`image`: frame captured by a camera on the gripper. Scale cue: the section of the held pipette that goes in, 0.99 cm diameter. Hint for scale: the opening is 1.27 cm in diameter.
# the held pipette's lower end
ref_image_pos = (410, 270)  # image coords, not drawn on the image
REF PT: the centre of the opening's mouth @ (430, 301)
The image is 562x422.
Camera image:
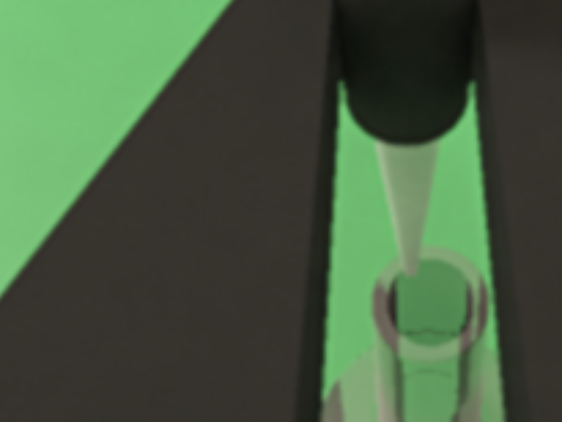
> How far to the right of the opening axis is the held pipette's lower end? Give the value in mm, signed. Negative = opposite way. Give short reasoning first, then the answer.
Leading end at (410, 270), opening at (430, 301)
Gap along the axis ≈ 1.7 mm
Pushed straight in, it lands at (410, 275)
Its miss has a component of 19.9 px to the left
Scale that way ≈ 6.87 px/mm
Offset = 19.9 / 6.87 = 2.9 mm
Final answer: -2.9
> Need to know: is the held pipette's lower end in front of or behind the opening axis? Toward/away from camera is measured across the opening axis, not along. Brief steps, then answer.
Leading end at (410, 270), opening at (430, 301)
Gap along the axis ≈ 1.7 mm
Pushed straight in, it lands at (410, 275)
Its miss has a component of 26.0 px away from the viewer
Scale that way ≈ 6.8 px/mm
Offset = 26.0 / 6.8 = 3.8 mm
Final answer: behind
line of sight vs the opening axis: 23°
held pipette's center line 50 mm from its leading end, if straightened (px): (406, 80)
